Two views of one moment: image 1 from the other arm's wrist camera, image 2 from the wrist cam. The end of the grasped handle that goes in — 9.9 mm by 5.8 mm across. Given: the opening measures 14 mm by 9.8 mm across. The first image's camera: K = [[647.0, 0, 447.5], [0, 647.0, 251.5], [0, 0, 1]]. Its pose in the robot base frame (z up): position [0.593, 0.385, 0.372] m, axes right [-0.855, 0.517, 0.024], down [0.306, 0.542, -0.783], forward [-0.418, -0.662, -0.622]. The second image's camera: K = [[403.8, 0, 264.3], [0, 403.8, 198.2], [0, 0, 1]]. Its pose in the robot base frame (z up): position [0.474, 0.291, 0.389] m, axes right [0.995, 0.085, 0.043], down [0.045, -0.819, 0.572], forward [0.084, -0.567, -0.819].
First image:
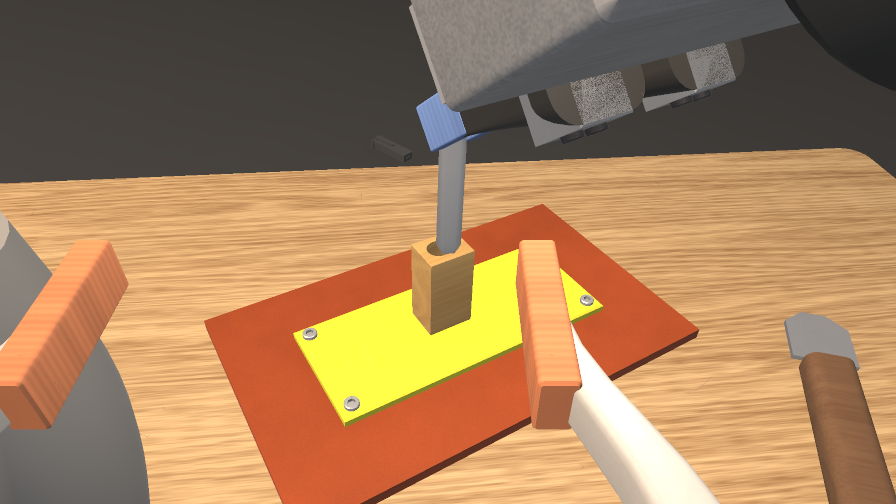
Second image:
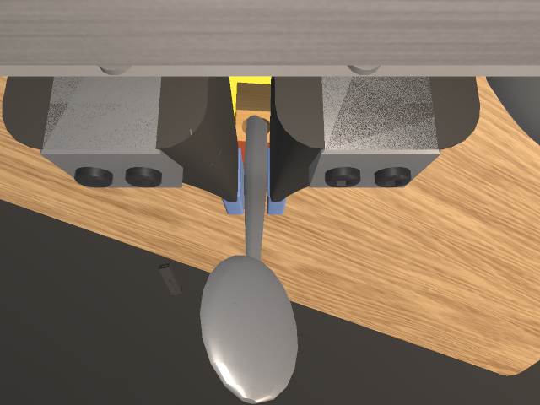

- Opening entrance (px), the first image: [443, 247]
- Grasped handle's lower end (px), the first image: [448, 251]
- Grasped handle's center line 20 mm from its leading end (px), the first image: [450, 208]
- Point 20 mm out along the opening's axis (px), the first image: [444, 206]
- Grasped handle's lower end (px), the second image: [257, 119]
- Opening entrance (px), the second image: [256, 127]
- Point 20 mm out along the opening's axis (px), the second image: [257, 146]
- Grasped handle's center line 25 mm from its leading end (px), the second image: [256, 145]
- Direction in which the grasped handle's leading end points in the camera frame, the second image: [0.00, -0.60, 0.80]
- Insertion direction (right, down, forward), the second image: [-0.04, -0.57, 0.82]
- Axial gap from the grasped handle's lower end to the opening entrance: 1 mm
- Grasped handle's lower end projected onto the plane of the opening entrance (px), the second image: [257, 119]
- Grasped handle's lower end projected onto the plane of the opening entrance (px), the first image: [448, 252]

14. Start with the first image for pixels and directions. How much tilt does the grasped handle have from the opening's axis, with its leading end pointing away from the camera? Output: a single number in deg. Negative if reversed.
-3

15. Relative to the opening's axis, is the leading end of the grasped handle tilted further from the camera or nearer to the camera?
Nearer

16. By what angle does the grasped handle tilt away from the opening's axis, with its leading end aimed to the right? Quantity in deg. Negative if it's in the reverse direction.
-1

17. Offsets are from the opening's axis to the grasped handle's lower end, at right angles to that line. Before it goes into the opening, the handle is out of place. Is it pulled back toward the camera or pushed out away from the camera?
Pulled back

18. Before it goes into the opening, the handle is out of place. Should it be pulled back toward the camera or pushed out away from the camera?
Pushed out

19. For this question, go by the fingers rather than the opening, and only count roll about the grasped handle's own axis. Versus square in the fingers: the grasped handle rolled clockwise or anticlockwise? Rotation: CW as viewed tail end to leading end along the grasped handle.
Clockwise

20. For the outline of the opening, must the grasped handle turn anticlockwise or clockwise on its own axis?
Anticlockwise

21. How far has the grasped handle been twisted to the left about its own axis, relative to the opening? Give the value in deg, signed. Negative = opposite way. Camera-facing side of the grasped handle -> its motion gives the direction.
26
